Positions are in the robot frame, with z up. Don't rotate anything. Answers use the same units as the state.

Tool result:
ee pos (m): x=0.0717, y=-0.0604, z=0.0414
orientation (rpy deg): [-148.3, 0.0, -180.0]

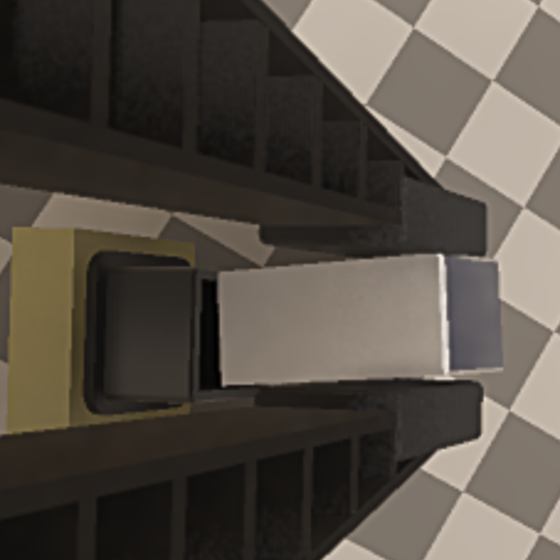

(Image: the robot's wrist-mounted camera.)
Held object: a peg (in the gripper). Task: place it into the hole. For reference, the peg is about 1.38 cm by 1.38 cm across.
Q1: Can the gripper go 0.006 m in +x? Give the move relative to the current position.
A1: x=0.0060, y=0.0000, z=0.0000
